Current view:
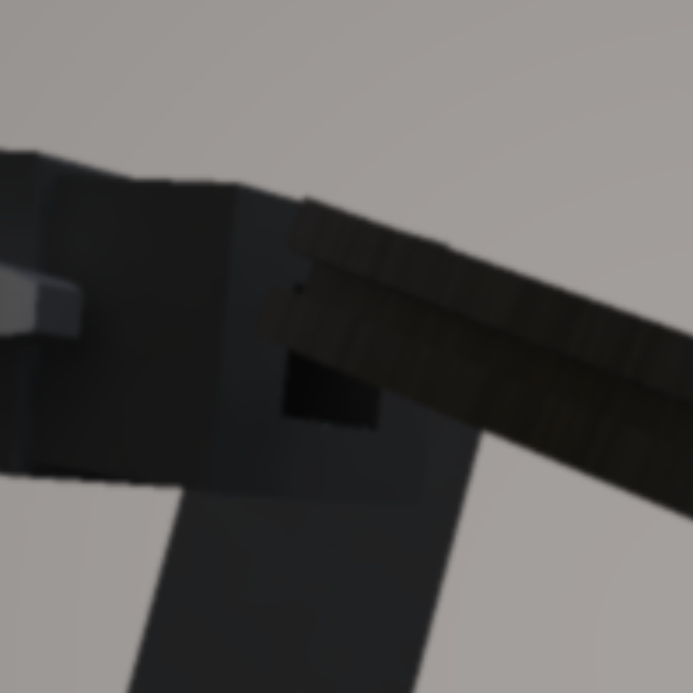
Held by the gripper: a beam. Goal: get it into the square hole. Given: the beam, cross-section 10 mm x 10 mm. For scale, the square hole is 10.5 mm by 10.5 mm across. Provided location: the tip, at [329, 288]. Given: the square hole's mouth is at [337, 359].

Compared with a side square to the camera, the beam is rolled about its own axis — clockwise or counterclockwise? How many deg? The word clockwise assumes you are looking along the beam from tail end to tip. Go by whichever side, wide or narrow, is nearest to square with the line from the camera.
Clockwise, 2.7°
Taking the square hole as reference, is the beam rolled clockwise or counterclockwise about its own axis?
Clockwise
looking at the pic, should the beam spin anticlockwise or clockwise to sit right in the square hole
anticlockwise
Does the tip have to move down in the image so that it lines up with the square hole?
Yes
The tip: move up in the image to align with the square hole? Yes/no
No
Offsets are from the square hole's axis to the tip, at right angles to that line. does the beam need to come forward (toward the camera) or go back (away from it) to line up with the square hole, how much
back, 9.6 mm
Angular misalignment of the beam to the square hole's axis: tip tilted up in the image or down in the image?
Up
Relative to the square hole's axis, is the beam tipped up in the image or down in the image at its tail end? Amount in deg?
Down, 11.9°
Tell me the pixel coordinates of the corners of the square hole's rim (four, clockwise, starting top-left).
[293, 282], [390, 304], [377, 431], [280, 418]
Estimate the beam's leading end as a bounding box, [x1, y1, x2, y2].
[252, 195, 400, 373]
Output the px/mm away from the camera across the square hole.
9.3
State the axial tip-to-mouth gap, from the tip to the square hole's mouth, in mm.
8.7 mm
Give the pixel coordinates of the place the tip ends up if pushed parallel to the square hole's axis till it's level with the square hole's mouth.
[244, 281]
